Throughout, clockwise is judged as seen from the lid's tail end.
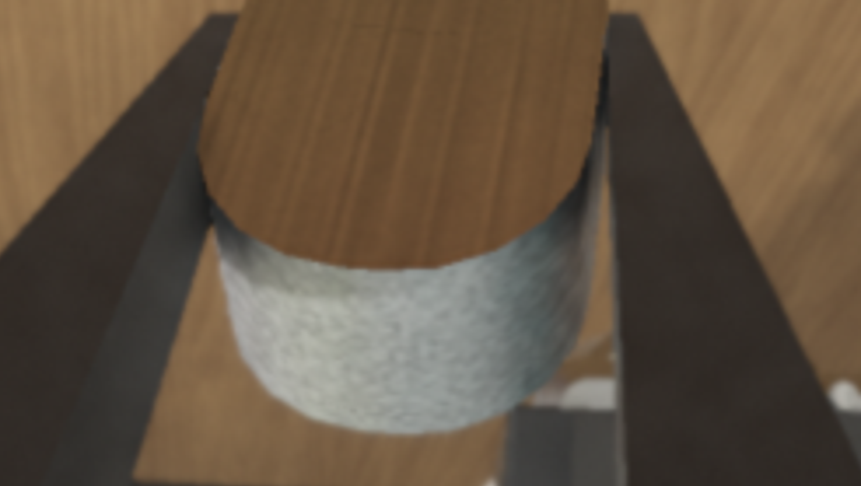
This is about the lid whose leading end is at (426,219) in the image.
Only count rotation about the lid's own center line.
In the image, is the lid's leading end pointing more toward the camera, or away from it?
Away
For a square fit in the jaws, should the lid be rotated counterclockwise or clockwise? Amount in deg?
Counterclockwise, 6°
